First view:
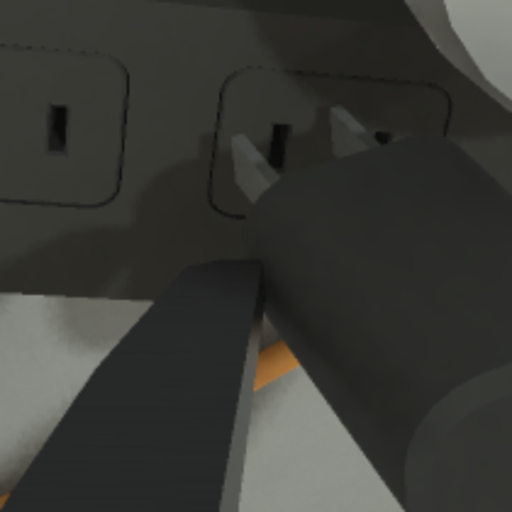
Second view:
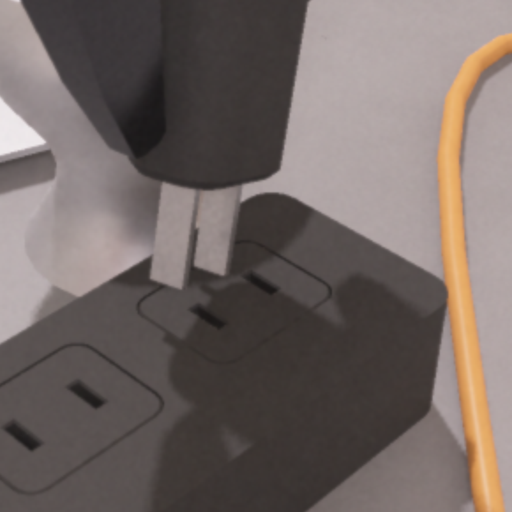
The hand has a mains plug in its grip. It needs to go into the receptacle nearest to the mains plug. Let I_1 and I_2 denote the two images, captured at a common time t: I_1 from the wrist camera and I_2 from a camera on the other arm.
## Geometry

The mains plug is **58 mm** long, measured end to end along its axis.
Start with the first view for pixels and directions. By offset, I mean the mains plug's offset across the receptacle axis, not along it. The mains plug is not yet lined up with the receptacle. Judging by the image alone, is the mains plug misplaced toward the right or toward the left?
Toward the left

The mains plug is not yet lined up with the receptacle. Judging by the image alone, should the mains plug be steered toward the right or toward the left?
Toward the right

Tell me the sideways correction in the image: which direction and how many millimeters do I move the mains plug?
Right, 4.9 mm

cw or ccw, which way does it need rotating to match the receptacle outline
cw

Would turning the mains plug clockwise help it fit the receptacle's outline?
Yes.

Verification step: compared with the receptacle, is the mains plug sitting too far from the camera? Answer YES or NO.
NO

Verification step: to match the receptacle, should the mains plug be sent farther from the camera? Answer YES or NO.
YES

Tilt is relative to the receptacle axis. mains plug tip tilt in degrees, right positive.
-22.1

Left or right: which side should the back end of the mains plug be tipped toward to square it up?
Left

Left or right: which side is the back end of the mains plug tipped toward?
Right

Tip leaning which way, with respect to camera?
Away from the camera.

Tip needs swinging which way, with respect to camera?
Toward the camera.

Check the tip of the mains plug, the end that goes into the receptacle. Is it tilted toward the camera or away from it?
Away from it
